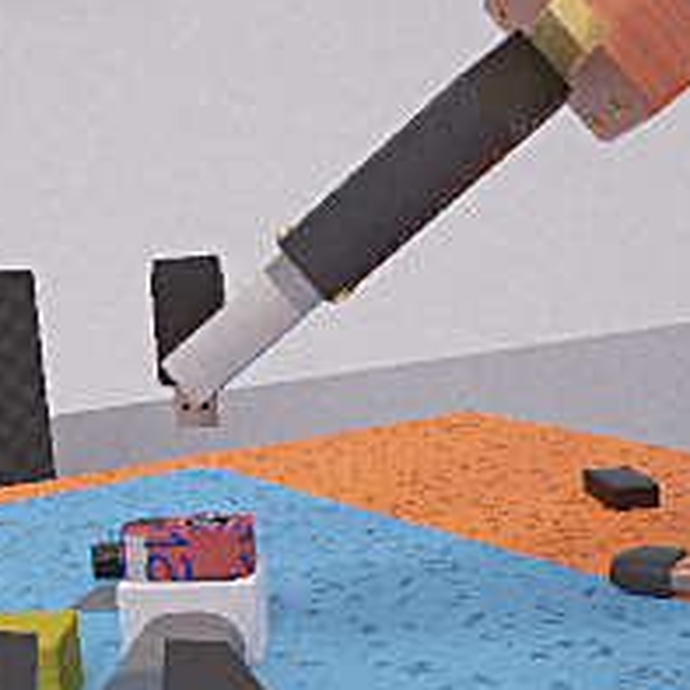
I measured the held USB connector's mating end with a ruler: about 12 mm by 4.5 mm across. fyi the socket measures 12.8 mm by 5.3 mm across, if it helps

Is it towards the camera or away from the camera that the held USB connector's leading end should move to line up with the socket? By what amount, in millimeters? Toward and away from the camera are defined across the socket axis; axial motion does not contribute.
Hard to tell from this view: probably between 4 mm towards and 13 mm away. I'd look again from closer, or from another side.
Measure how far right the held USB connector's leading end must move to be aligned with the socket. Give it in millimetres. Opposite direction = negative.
0
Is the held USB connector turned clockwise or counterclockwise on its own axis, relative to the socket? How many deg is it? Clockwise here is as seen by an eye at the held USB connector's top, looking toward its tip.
Can't tell exactly from this view: probably between 32° clockwise and 5° counterclockwise. A closer look or another angle would help.
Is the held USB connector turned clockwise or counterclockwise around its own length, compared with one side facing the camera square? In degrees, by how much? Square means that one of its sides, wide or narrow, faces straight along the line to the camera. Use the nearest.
Hard to tell from this view: somewhere between 26° clockwise and 11° counterclockwise. A closer look or another angle would help.
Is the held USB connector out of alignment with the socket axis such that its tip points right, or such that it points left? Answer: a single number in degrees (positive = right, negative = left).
0
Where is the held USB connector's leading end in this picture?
(198, 426)
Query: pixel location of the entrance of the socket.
(206, 521)
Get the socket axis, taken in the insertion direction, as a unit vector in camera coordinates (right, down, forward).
[0.09, 0.98, 0.18]
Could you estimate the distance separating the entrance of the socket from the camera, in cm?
34.6 cm
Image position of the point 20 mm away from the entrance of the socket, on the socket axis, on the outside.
(200, 451)
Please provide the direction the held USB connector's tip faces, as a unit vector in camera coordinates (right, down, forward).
[0.09, 0.98, 0.19]
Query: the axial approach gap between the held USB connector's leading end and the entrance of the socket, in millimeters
27 mm
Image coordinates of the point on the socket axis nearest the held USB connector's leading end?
(198, 426)
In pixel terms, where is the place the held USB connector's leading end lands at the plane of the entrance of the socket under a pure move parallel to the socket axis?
(207, 521)
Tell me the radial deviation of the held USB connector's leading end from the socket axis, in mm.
0 mm
